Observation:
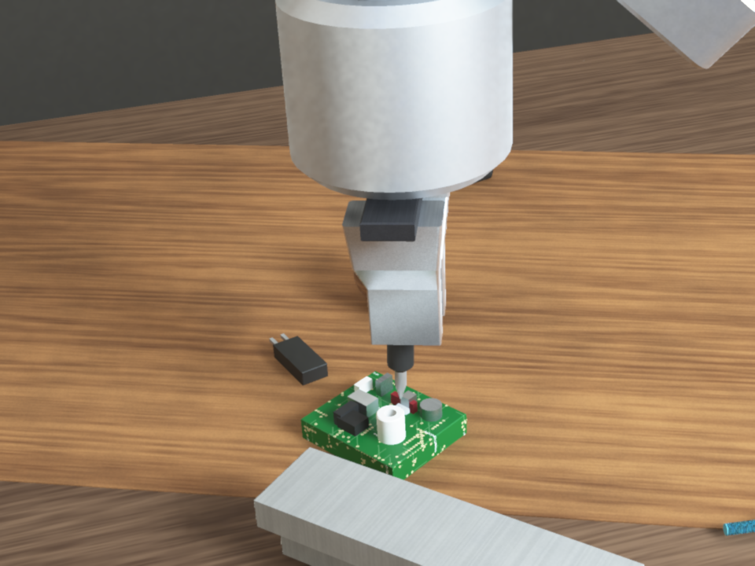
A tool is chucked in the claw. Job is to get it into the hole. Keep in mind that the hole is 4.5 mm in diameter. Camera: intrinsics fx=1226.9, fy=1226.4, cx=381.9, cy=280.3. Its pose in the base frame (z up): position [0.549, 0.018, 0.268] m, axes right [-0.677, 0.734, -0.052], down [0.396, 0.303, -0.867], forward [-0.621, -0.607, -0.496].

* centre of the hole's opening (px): [390, 412]
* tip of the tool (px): [400, 398]
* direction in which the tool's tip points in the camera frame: [0.01, 0.86, 0.52]
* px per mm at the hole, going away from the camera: 1.7
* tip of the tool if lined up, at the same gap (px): [389, 405]
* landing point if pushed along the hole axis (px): [401, 405]

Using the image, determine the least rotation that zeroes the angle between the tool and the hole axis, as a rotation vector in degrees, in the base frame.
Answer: [3, 1, 0]

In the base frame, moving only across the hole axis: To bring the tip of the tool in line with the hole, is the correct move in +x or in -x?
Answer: +x

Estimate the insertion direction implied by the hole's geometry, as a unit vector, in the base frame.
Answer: [0.00, 0.00, -1.00]

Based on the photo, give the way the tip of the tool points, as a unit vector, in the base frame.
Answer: [0.01, -0.04, -1.00]

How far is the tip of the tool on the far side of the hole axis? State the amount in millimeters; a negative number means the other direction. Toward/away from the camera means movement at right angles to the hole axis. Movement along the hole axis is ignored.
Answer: +3.9

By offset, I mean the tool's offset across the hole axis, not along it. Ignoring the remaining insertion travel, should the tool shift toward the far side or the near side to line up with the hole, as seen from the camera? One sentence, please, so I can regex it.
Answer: It should shift toward the near side.
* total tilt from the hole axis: 2.6°
